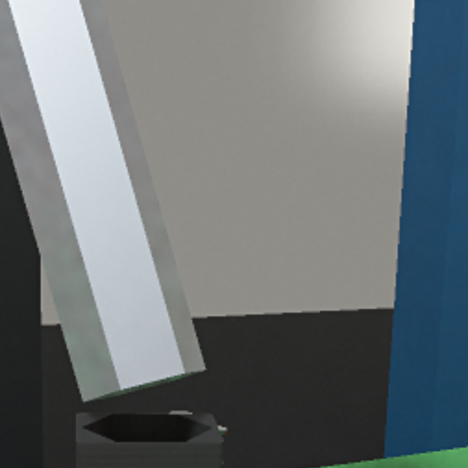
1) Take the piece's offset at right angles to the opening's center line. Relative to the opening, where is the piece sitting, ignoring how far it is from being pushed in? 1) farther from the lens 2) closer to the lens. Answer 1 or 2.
1
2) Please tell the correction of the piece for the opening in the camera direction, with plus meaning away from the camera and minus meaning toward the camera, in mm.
-10 mm
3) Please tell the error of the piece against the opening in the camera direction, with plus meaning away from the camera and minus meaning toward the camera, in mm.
+10 mm
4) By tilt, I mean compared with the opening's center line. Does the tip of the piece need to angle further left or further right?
Further left
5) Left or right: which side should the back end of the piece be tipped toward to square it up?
Right
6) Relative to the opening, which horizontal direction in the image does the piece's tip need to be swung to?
Left
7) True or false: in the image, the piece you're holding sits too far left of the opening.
True
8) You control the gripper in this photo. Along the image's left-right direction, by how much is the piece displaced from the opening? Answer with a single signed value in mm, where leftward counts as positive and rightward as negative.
+1 mm
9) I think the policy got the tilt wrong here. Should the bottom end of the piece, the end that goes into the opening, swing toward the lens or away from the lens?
away
